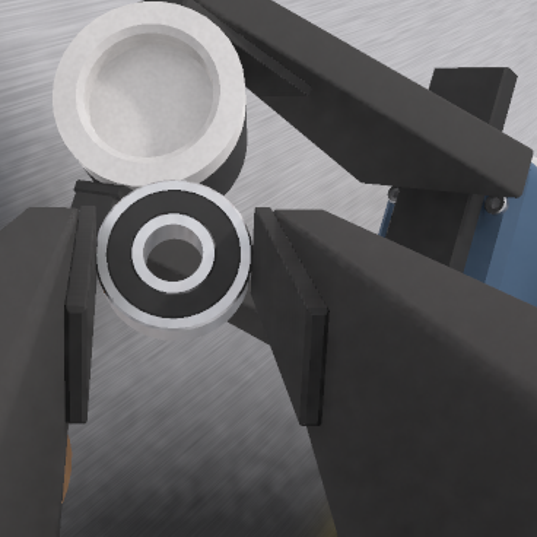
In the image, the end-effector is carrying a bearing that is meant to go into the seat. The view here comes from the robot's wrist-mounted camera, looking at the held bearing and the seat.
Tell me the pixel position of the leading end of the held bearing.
(174, 266)
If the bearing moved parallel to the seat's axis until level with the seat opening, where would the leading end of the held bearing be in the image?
(183, 280)
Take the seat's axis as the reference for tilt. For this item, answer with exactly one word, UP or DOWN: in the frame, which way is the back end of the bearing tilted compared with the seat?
UP
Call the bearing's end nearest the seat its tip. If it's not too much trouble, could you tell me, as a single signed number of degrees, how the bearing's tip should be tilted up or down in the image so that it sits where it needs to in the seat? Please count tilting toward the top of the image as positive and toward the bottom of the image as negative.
+8°
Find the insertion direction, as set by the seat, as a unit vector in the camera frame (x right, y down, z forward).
[0.16, 0.20, 0.97]
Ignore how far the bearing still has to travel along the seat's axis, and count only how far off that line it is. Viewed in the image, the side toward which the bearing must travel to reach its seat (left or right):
Left
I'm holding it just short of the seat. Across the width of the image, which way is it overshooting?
To the right.
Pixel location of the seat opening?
(147, 92)
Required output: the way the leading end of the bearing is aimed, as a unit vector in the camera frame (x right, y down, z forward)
[0.11, 0.34, 0.93]
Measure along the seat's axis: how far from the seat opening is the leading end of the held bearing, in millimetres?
15.7 mm
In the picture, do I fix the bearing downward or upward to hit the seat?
Fix it upward in the picture.
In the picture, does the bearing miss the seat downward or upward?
It misses downward in the picture.
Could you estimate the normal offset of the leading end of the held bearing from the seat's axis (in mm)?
30.1
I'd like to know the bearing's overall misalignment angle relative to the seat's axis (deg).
9
